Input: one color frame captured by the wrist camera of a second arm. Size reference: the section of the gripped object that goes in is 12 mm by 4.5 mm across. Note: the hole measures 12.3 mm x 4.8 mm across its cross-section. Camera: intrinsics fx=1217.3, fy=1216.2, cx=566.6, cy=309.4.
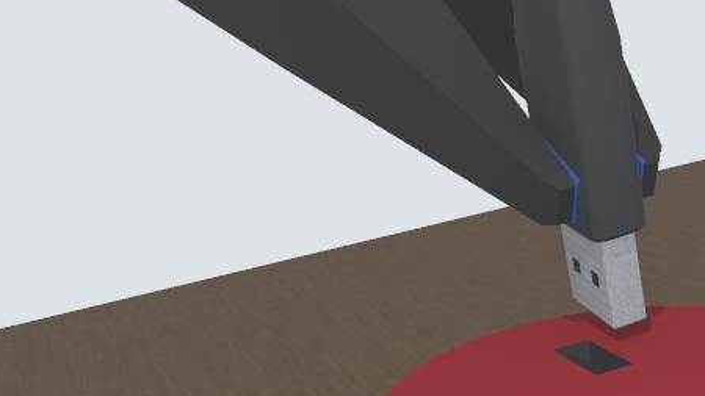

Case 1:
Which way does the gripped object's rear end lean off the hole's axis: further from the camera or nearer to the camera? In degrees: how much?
nearer, 9°
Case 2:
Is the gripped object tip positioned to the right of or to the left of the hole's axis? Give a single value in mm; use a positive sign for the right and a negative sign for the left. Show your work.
Lower end at x=608, y=308, hole at x=591, y=356
Gap along the axis ≈ 2.9 mm
Pushed straight in, it lands at x=612, y=330
Its miss has a component of 24.2 px to the right
Scale that way ≈ 8.27 px/mm
Offset = 24.2 / 8.27 = 2.9 mm
Answer: 2.9
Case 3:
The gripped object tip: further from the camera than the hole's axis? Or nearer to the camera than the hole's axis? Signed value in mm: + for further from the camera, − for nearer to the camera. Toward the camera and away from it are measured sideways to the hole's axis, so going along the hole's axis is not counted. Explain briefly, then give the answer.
Lower end at x=608, y=308, hole at x=591, y=356
Gap along the axis ≈ 2.9 mm
Pushed straight in, it lands at x=612, y=330
Its miss has a component of 23.3 px further from the camera
Scale that way ≈ 2.59 px/mm
Offset = 23.3 / 2.59 = 9.0 mm
Answer: 9.0
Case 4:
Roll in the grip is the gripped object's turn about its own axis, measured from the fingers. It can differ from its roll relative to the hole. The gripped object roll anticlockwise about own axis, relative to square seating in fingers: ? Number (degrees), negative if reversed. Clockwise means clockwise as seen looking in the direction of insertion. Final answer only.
-4
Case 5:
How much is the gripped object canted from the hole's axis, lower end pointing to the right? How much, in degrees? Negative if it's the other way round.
1
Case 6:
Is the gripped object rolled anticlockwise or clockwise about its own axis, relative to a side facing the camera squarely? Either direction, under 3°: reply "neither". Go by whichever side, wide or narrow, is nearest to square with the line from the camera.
anticlockwise
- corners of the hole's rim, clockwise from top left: x=552, y=349, x=587, y=339, x=633, y=364, x=595, y=375
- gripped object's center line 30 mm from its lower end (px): x=571, y=72
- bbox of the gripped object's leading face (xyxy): [572, 287, 647, 330]
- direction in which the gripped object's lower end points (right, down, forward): [0.16, 0.89, 0.43]
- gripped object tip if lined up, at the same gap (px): x=588, y=333
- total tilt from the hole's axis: 9°
